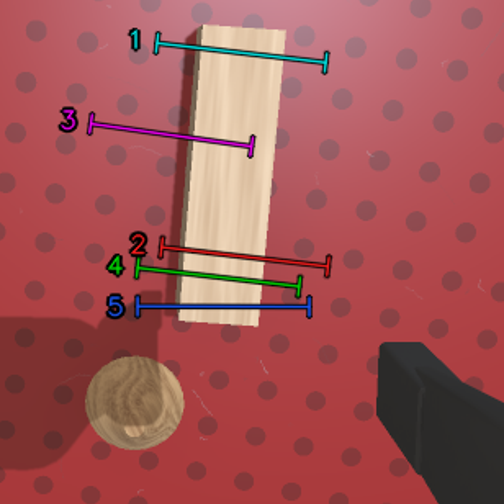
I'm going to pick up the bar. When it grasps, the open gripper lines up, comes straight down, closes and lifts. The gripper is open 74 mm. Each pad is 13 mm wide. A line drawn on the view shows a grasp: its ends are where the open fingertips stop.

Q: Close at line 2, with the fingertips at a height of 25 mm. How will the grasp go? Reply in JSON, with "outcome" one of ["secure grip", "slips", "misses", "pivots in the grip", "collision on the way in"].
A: {"outcome": "secure grip"}
